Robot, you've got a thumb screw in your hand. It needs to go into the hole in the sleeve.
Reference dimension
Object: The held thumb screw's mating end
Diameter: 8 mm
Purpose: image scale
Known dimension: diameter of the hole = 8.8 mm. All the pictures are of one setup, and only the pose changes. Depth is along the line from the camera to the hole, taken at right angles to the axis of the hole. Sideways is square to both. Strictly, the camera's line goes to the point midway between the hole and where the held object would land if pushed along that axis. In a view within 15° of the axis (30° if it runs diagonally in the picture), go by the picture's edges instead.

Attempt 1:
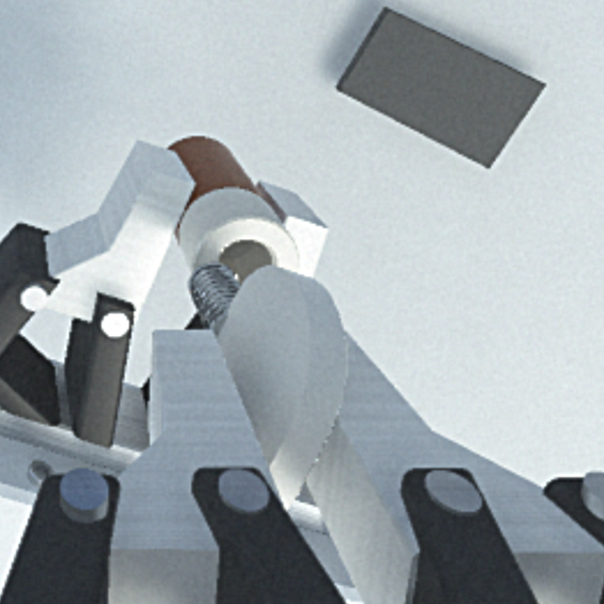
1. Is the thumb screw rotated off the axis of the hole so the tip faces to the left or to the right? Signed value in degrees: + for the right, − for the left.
0
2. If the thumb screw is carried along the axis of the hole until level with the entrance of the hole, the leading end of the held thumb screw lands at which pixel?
(210, 279)
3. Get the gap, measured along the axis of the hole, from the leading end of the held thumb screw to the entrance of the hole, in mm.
0.8 mm

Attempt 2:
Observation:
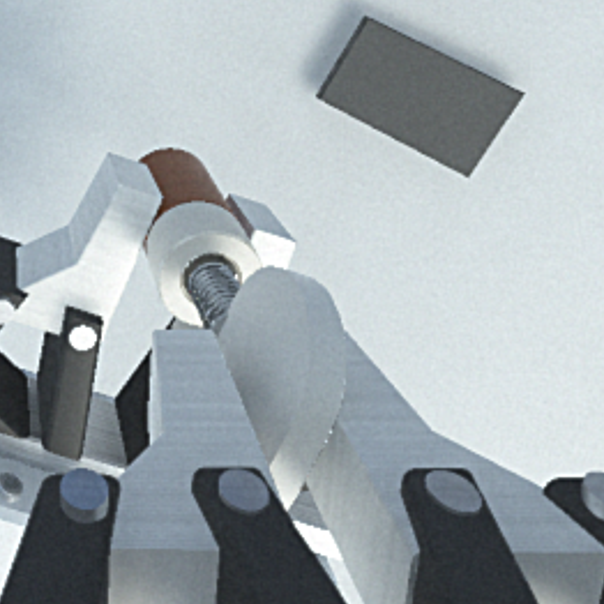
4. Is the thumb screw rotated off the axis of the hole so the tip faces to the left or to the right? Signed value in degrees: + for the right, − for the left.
0
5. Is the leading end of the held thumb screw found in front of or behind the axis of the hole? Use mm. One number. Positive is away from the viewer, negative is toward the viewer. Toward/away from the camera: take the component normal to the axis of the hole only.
0.0
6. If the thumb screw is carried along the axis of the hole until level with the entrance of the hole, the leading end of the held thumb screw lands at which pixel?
(211, 280)
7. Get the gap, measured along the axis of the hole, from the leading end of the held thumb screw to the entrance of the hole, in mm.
0.5 mm
